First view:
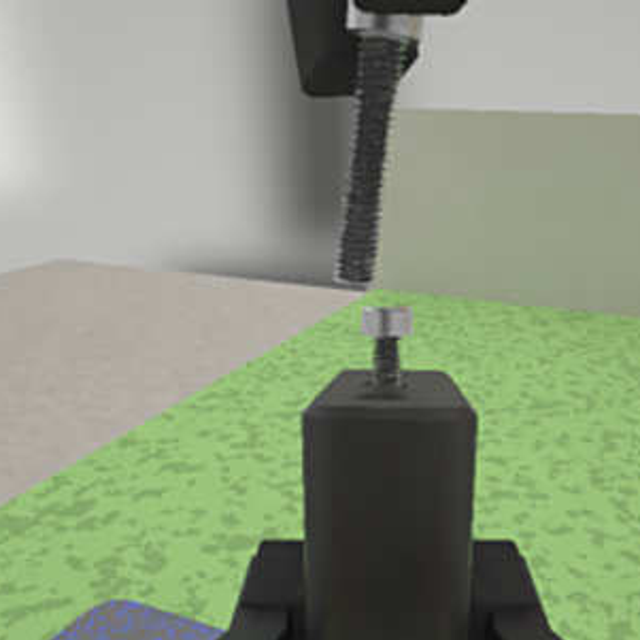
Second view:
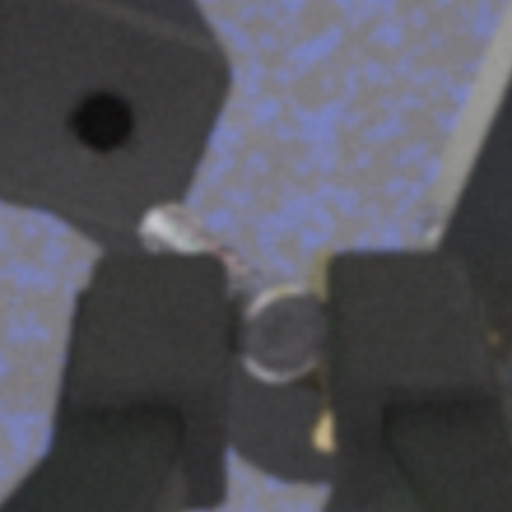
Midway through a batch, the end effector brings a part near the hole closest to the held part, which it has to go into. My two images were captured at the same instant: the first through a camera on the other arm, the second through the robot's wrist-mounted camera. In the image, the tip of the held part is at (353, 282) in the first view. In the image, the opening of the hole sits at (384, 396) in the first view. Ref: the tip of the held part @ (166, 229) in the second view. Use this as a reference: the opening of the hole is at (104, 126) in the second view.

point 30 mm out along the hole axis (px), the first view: (387, 76)
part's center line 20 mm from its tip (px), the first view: (384, 29)
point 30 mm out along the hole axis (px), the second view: (136, 271)
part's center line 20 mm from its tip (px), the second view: (270, 319)
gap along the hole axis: 11.4 mm
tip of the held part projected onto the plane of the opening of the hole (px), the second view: (152, 178)
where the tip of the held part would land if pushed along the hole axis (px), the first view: (354, 402)

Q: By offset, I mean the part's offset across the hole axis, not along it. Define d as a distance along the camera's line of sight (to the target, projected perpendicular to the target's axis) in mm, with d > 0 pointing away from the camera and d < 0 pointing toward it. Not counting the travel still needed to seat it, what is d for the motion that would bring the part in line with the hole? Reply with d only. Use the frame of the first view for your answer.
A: 5.1

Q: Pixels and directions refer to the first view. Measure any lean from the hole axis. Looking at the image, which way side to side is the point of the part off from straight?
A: Left

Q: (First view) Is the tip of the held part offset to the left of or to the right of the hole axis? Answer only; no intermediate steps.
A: left

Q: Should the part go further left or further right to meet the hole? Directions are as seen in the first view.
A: right

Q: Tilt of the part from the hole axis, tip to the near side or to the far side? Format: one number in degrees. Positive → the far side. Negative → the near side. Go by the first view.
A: 11
